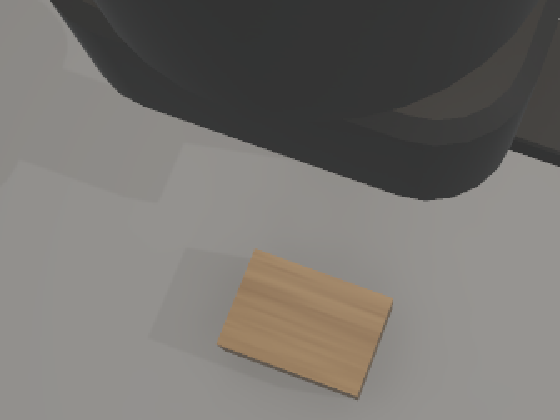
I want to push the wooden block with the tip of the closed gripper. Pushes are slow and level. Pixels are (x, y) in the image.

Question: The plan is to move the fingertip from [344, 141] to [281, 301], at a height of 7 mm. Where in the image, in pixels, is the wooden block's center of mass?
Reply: [307, 325]

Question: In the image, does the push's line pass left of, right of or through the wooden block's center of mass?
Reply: Left of it

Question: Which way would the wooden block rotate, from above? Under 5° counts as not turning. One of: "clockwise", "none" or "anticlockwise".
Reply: anticlockwise
